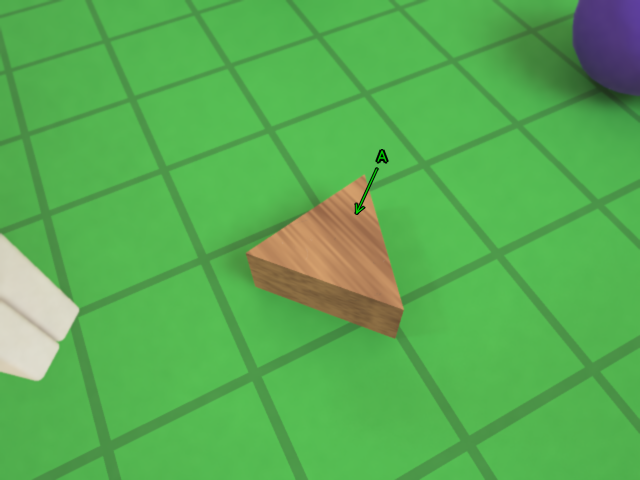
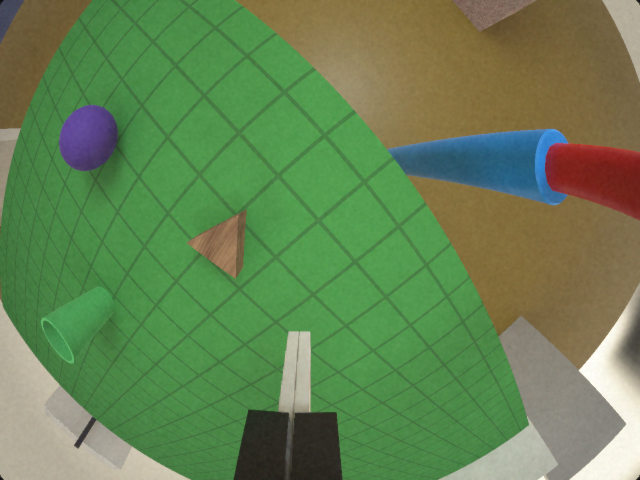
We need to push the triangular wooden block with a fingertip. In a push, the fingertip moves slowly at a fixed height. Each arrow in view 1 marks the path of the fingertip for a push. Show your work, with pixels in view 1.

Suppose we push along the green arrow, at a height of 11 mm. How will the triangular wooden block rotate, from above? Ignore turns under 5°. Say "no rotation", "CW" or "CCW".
Center of mass: (337, 260)
Path: (376, 168) to (356, 213)
Looking along the push, its line passes 1 mm right of the center of mass.
That leaves almost no lever to turn it.
Answer: no rotation
